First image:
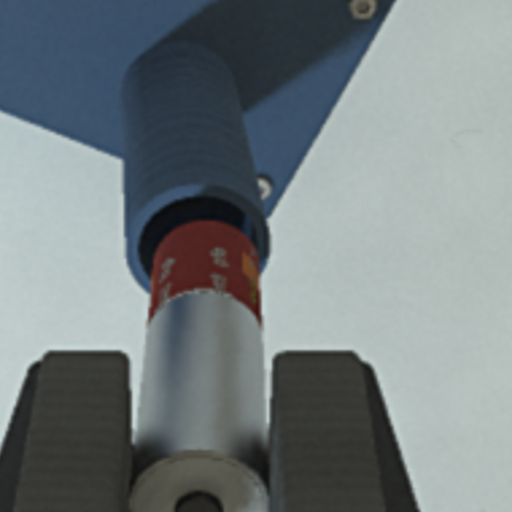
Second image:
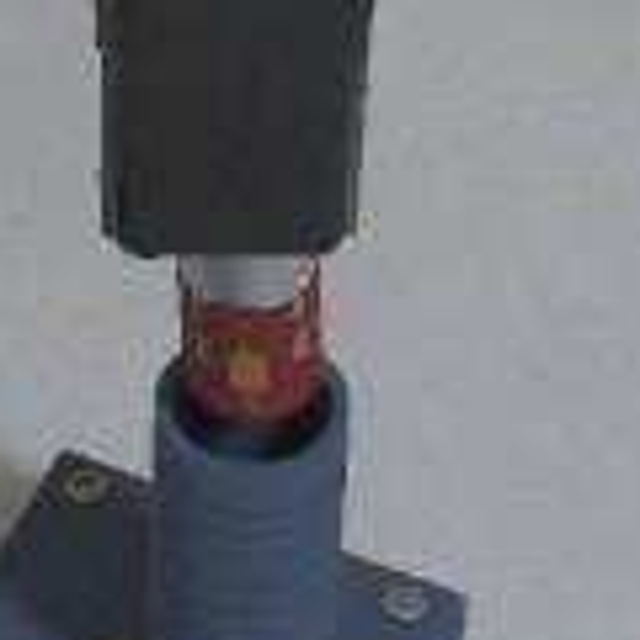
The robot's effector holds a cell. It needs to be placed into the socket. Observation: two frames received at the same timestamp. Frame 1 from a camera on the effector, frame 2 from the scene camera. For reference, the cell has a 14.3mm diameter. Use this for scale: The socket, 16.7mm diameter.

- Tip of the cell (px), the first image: (206, 266)
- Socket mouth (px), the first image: (198, 248)
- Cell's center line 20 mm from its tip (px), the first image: (204, 346)
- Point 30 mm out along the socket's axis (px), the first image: (215, 383)
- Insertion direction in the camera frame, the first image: [0.01, -0.50, 0.86]
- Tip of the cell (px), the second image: (254, 366)
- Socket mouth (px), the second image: (252, 402)
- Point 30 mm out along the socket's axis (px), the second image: (261, 197)
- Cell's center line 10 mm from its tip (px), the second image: (250, 305)
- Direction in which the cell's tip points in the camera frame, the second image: [0.04, 0.45, 0.89]
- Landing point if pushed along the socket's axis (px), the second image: (252, 396)
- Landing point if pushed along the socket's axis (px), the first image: (204, 248)
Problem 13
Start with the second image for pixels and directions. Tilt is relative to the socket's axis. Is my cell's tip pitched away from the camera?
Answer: Yes.
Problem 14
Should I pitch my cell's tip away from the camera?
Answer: No.
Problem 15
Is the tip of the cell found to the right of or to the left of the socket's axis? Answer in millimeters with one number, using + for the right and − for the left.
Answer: 0.0
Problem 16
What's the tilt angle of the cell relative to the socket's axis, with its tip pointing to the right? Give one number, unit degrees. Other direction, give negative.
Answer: 4
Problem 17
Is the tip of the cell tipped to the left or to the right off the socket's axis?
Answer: Right
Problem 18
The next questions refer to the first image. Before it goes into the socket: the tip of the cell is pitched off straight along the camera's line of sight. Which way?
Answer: Away from the lens
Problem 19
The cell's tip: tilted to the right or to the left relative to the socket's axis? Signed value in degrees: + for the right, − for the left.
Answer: 4
